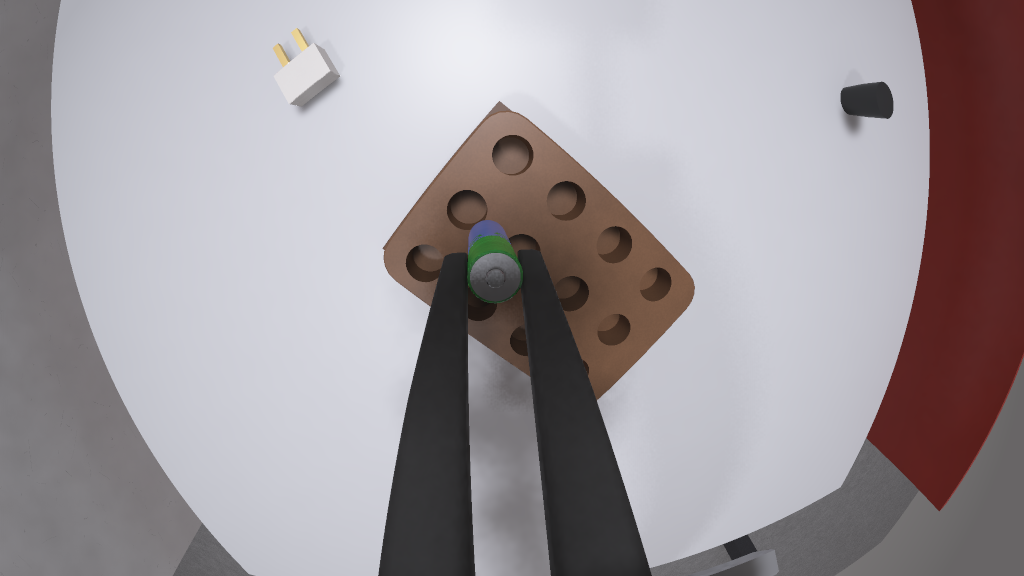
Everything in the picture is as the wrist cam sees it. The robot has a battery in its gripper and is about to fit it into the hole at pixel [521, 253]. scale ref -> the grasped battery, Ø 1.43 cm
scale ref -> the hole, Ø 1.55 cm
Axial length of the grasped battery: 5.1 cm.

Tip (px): (487, 238)
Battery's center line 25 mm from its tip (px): (490, 254)
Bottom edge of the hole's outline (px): (521, 272)
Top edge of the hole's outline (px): (521, 234)
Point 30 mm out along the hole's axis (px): (529, 276)
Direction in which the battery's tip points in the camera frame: [-0.10, -0.32, 0.94]
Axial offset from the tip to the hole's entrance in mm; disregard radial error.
Can't tell exactly when looking along the axis: probably 0 to 16 mm. A look from the side would help.
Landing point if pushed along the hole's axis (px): (487, 237)
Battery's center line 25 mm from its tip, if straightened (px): (487, 254)
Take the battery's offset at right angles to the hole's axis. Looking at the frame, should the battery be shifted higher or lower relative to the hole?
Lower
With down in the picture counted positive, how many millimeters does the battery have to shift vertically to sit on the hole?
6.6 mm
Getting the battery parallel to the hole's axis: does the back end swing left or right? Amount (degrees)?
Left, 2.2°
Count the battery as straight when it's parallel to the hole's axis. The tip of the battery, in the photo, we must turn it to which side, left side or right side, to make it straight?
right
